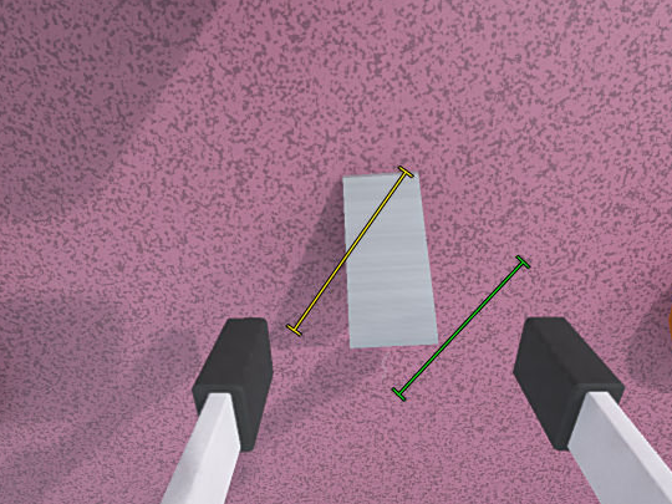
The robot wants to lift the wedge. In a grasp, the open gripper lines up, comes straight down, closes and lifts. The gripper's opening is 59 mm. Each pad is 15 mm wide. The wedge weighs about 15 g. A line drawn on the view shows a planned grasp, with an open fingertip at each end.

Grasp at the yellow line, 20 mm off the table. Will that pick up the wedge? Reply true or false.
false
